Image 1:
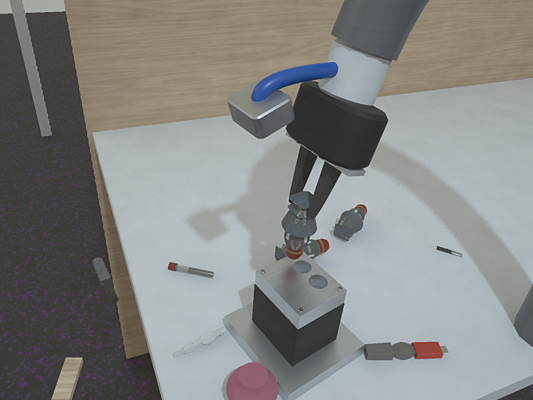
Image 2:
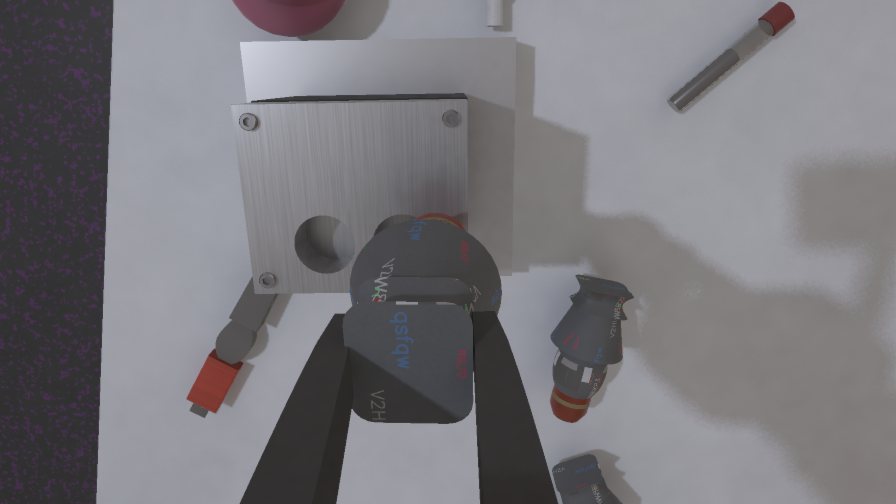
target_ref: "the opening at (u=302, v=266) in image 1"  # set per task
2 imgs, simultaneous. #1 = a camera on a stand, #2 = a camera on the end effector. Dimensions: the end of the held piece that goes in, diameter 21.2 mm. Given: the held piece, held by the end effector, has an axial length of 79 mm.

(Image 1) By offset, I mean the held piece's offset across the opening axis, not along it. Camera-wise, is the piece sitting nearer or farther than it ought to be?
farther

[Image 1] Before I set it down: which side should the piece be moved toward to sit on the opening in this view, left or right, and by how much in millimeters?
Right, 12.3 millimeters

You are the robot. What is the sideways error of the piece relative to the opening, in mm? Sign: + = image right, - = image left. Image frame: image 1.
-12.3 mm

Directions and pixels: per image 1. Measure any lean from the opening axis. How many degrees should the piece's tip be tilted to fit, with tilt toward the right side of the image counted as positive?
4°

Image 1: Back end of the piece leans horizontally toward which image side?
Right

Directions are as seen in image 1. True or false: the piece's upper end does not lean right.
false
